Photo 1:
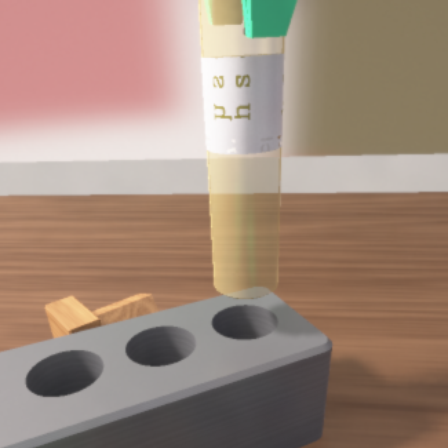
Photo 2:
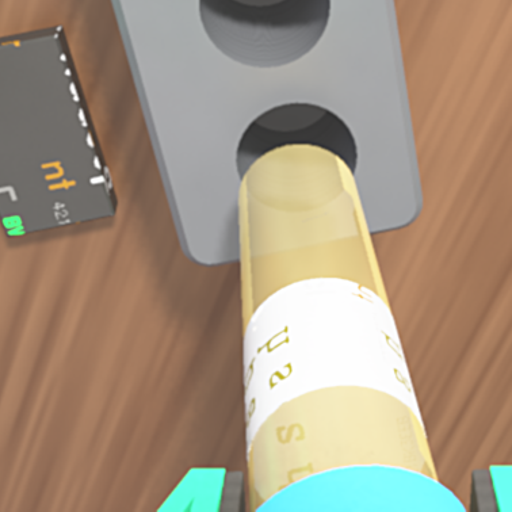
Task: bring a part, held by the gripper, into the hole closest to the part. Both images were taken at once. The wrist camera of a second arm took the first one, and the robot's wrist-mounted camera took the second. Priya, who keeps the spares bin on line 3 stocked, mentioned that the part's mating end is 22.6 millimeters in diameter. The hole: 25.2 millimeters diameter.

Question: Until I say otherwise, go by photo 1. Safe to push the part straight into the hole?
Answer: Yes. It's lined up and straight, so push it straight in.
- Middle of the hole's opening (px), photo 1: [244, 321]
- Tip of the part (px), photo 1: [246, 285]
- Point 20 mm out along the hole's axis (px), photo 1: [243, 273]
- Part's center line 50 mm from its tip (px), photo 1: [243, 135]
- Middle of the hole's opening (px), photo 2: [297, 158]
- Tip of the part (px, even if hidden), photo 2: [297, 195]
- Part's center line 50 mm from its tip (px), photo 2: [322, 356]
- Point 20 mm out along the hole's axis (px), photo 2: [304, 204]
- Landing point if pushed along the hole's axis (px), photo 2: [292, 161]
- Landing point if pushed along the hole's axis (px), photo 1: [246, 322]
